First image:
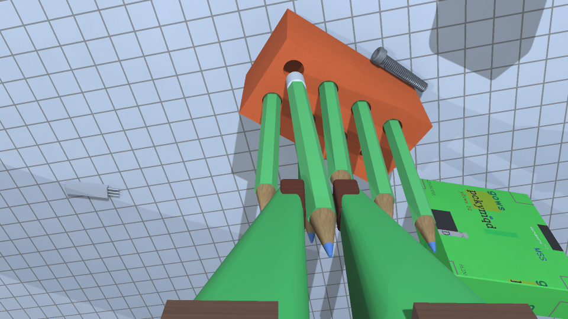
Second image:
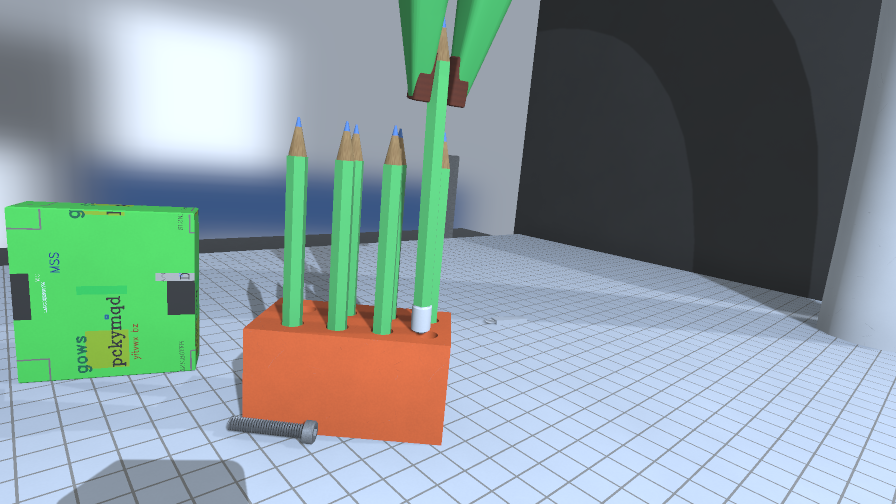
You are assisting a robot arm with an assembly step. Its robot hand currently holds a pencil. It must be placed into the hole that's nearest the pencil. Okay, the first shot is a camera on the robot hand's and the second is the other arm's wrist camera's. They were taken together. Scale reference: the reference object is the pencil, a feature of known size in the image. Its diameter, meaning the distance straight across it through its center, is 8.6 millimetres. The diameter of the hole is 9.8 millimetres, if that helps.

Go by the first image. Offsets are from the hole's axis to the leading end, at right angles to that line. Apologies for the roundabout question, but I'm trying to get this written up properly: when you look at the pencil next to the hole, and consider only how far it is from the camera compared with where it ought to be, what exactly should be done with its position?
Move it closer to the camera
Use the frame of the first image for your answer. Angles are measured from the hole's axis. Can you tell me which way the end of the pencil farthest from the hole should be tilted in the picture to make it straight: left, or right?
Left
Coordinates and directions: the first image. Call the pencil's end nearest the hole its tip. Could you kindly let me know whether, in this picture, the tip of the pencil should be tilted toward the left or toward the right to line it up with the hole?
The tip should be tilted toward the right.
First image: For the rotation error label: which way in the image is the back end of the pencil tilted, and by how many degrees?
Right, 4°
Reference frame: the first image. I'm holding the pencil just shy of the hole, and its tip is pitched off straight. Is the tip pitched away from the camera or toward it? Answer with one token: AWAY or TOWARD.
AWAY
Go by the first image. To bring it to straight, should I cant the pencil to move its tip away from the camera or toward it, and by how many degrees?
Tip toward the camera, 5°
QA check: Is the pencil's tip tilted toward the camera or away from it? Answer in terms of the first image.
The tip is tilted 5° away from the camera.
